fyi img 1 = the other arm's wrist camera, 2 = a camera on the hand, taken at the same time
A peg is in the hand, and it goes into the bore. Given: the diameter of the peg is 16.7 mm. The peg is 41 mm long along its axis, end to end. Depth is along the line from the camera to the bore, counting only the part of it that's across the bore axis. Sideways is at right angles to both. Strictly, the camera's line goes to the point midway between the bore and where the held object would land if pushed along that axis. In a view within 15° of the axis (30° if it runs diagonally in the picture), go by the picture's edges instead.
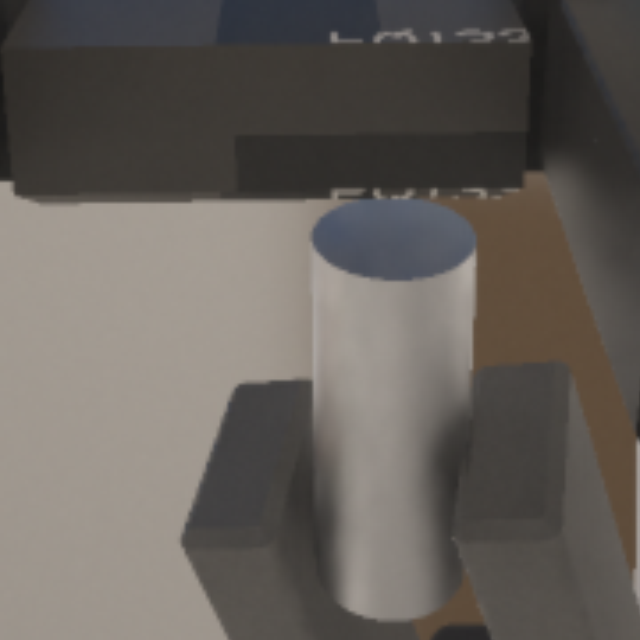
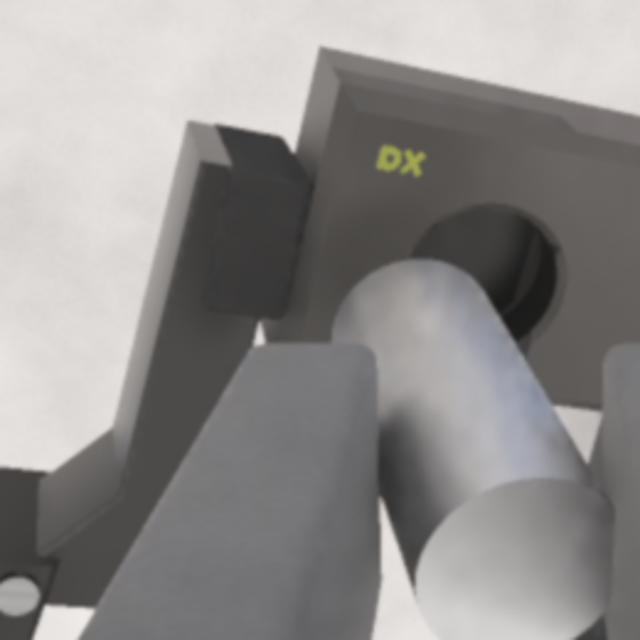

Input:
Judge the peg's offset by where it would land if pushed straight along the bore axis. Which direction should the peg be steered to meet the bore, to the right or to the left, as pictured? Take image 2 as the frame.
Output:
It should be steered to the right.
